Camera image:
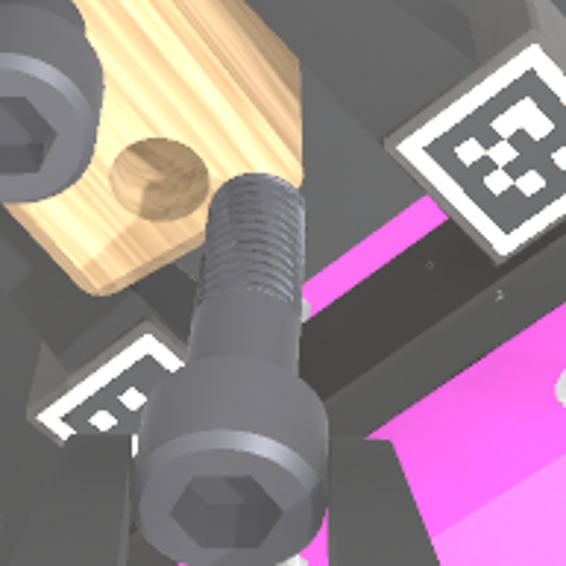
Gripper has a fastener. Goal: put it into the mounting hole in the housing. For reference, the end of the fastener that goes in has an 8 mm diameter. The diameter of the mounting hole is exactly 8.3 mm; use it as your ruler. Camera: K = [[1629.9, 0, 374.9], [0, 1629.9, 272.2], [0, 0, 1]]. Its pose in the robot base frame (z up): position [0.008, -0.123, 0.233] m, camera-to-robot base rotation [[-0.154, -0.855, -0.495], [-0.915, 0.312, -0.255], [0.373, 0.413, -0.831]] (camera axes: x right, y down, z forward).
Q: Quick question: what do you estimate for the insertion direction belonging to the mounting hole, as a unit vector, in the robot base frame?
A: [0.11, -0.34, -0.93]
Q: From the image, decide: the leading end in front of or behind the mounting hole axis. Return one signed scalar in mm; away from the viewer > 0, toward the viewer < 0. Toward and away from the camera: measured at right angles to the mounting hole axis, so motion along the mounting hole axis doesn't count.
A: -2.1
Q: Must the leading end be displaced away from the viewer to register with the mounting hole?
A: Yes
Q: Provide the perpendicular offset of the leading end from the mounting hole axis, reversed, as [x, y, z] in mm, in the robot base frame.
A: [0.0, 7.8, -2.9]
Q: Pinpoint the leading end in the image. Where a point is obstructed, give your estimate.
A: (258, 211)
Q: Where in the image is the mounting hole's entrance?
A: (159, 180)
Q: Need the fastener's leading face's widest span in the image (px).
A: 97 px
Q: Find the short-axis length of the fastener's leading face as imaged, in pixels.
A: 80 px
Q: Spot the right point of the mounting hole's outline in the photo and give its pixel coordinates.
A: (209, 183)
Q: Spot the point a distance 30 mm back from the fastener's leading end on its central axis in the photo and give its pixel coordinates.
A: (230, 472)
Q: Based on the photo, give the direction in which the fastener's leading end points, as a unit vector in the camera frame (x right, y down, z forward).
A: [0.00, -0.59, 0.81]
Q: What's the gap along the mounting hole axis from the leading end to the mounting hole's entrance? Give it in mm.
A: 6.9 mm
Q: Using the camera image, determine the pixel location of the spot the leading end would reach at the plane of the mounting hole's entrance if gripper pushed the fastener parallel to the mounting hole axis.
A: (259, 165)
